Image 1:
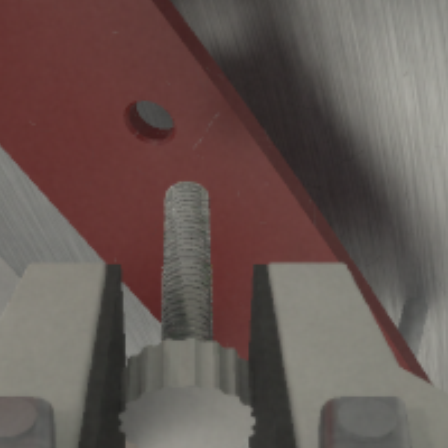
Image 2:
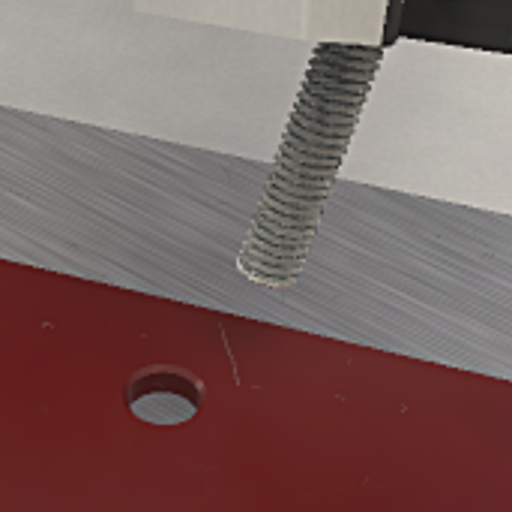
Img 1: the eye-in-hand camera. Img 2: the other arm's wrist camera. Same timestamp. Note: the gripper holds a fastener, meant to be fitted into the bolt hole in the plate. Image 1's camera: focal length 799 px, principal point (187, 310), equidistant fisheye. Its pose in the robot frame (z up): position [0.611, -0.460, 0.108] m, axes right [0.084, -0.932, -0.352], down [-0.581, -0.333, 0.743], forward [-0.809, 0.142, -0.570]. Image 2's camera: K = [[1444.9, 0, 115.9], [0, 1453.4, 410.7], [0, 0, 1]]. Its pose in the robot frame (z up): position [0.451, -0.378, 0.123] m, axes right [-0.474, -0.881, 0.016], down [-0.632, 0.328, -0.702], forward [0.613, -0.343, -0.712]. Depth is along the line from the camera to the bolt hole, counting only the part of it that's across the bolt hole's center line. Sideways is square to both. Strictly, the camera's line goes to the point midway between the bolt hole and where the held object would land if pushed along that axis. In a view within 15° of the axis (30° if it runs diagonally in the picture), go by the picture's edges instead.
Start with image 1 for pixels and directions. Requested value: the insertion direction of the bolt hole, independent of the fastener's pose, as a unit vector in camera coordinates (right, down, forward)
[0.35, -0.74, 0.57]

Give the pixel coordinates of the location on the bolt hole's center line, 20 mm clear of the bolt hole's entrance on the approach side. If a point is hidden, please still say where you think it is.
(89, 216)

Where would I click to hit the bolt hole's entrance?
(149, 123)

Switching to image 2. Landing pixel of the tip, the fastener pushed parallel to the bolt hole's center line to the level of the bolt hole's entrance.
(255, 362)

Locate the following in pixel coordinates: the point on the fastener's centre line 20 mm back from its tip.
(342, 69)

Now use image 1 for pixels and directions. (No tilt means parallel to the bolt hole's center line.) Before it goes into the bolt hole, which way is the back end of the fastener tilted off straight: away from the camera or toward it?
The back end is tilted 11° toward the camera.

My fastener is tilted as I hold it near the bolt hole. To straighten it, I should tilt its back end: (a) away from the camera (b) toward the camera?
a

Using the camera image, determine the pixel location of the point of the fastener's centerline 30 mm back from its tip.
(187, 383)

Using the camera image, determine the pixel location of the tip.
(187, 197)

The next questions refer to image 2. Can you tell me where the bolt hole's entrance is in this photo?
(164, 393)

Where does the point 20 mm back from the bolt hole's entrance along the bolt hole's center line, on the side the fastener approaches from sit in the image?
(173, 227)

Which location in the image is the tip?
(265, 273)

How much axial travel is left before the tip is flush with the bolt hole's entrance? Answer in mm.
11 mm

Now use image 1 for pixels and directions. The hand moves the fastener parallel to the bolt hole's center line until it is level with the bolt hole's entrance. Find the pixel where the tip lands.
(215, 145)

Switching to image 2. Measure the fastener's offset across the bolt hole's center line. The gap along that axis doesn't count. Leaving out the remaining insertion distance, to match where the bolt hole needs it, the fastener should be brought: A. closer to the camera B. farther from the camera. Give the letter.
A

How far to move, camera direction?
5 mm toward the camera.

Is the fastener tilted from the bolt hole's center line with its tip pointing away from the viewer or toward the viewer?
Toward

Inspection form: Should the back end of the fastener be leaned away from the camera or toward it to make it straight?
The back end should be leaned 16° toward the camera.
